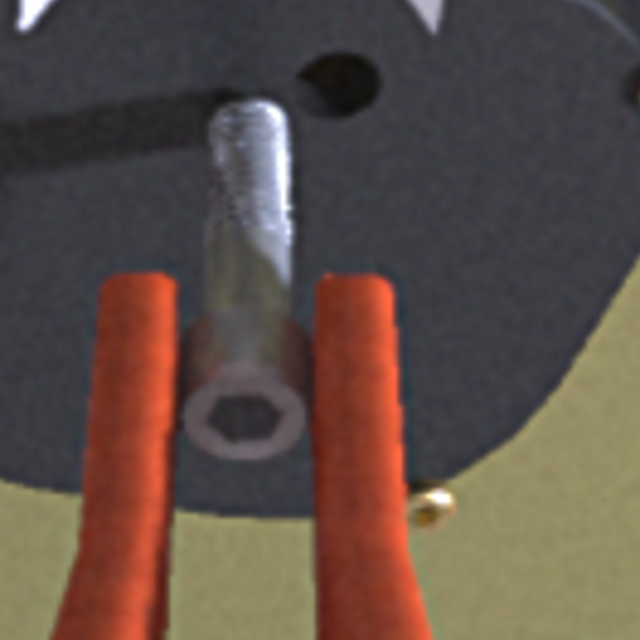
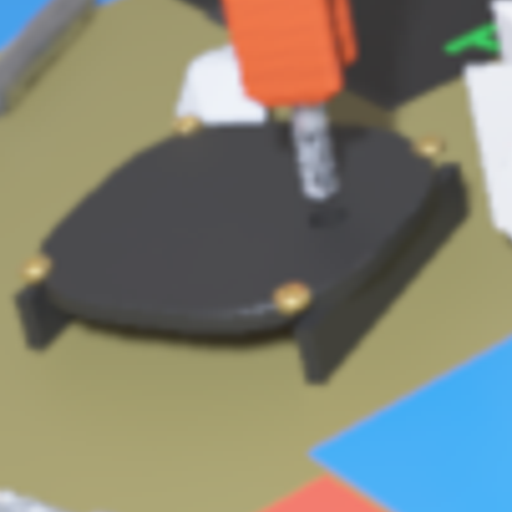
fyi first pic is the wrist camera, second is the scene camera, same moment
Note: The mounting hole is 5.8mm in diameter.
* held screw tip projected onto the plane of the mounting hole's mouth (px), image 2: [323, 198]
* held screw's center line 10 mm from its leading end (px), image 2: [310, 127]
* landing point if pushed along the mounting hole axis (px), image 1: [246, 110]
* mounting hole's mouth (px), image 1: [336, 86]
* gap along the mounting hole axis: 1.5 mm
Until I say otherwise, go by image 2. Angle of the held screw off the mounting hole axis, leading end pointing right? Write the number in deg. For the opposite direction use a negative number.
-2
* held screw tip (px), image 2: [321, 189]
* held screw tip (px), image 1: [248, 127]
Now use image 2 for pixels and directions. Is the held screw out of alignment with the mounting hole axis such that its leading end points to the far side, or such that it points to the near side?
near side
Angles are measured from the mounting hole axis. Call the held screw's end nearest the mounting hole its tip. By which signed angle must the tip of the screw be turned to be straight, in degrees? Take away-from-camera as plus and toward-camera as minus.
+6°
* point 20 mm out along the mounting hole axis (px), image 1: [384, 334]
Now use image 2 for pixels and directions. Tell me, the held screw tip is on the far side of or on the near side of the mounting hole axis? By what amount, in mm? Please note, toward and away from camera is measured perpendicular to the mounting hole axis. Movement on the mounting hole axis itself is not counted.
6.0 mm to the far side
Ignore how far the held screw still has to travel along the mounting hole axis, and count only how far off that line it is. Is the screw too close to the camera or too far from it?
Too far
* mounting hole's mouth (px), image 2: [328, 217]
